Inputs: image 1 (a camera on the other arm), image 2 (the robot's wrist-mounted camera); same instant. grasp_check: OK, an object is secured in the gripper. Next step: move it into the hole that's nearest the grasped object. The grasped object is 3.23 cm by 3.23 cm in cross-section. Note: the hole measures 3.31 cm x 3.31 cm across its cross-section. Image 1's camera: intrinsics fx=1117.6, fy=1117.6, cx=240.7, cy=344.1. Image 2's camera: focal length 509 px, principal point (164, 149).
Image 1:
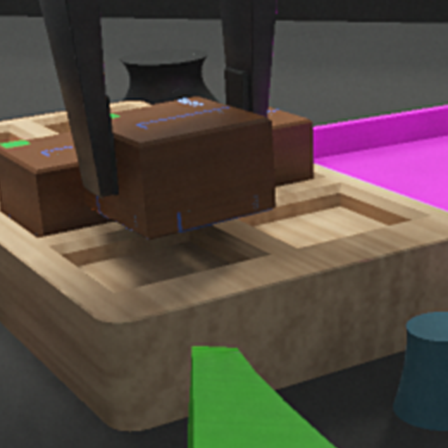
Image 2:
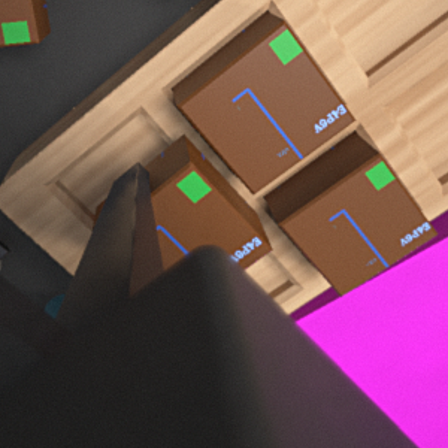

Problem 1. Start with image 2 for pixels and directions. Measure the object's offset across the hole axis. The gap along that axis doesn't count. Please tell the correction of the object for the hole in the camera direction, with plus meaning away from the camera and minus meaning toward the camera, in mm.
-3 mm
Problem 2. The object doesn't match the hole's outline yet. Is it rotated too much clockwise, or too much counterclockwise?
It's rotated too much counterclockwise.
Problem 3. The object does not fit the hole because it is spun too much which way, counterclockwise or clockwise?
counterclockwise
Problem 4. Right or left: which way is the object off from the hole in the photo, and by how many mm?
Right, 12 mm
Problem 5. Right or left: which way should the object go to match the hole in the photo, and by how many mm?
Left, 12 mm
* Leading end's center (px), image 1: (178, 208)
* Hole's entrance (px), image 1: (156, 250)
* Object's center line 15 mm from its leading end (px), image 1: (173, 144)
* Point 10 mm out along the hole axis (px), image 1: (152, 206)
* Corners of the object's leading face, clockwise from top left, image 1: (89, 207), (204, 182), (271, 210), (149, 240)
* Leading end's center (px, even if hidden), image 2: (177, 208)
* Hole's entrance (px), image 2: (134, 191)
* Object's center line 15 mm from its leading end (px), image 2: (181, 235)
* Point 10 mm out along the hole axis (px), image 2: (133, 207)
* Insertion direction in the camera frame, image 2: [-0.04, -0.37, 0.93]
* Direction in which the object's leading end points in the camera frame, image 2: [-0.04, -0.36, 0.93]
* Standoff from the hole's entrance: 6 mm
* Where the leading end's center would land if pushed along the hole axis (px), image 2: (176, 199)
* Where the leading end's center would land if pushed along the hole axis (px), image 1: (180, 232)
